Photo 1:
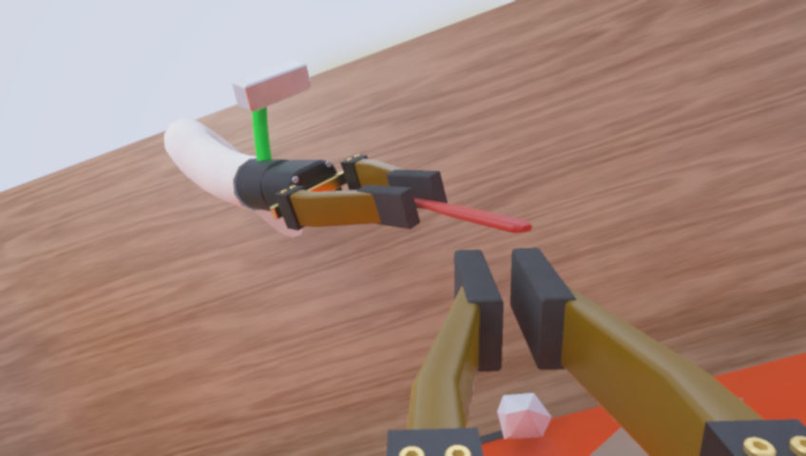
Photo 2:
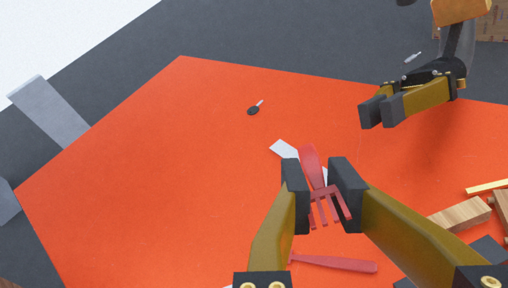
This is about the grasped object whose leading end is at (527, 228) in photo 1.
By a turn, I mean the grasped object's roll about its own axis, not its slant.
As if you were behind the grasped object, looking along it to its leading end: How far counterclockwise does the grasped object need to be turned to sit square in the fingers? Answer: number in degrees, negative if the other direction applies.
-19
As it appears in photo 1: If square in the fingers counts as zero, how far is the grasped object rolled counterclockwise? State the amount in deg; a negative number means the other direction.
-19
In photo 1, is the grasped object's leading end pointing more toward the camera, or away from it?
toward
